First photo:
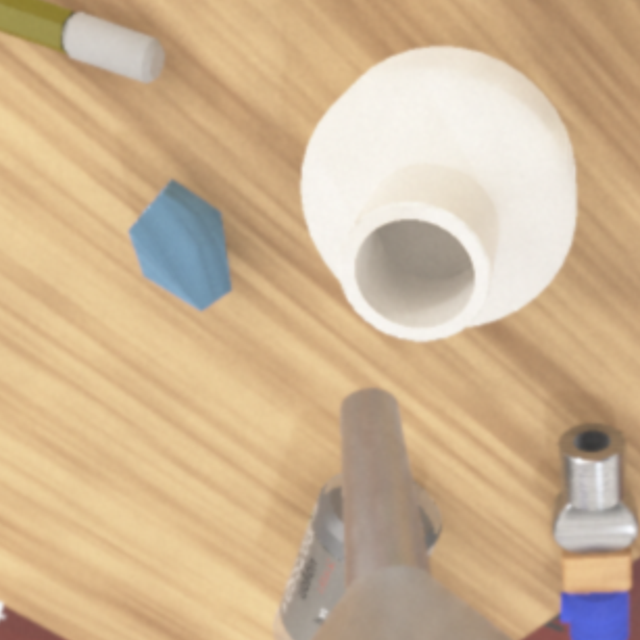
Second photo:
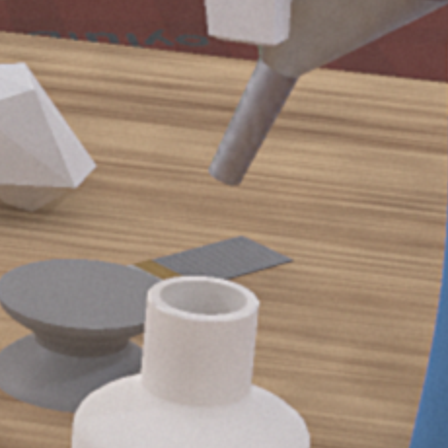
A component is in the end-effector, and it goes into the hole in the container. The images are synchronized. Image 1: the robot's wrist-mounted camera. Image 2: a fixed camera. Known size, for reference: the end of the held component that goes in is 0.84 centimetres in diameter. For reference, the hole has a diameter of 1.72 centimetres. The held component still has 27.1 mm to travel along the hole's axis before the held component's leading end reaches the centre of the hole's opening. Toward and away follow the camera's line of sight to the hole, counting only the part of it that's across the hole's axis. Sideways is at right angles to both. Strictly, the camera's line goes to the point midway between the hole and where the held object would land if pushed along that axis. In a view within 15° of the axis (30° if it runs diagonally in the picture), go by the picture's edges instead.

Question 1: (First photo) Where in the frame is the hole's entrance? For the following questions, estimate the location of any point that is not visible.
[415, 275]

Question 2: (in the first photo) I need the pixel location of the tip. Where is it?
[369, 407]

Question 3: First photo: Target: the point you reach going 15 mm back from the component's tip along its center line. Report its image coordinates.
[381, 510]

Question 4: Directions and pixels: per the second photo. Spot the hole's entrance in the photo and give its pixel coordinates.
[203, 297]

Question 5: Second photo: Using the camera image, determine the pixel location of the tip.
[224, 176]

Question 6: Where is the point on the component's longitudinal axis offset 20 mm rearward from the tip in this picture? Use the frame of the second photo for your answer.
[269, 87]

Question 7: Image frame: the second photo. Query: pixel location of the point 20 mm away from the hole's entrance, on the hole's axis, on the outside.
[211, 201]

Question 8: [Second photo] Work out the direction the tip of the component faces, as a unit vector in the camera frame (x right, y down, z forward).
[-0.40, 0.83, 0.38]

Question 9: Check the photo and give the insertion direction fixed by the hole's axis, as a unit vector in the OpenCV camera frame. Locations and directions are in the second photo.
[-0.07, 0.93, 0.35]

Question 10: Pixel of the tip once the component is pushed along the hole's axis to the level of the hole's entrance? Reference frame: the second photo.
[212, 307]

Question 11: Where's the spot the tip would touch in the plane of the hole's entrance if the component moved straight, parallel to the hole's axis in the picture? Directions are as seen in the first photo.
[406, 305]

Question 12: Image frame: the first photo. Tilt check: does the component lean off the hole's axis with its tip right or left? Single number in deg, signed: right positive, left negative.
-19

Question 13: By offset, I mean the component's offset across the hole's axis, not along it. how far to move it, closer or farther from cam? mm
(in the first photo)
closer, 5.1 mm

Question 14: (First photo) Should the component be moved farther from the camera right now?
No

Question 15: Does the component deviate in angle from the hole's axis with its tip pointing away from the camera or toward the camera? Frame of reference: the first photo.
Toward

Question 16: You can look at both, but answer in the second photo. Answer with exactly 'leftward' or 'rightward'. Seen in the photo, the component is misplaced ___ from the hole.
rightward

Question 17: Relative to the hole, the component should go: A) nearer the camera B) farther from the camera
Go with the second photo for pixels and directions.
B

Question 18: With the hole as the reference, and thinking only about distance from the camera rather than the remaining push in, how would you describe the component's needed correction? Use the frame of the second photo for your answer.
Further from the camera
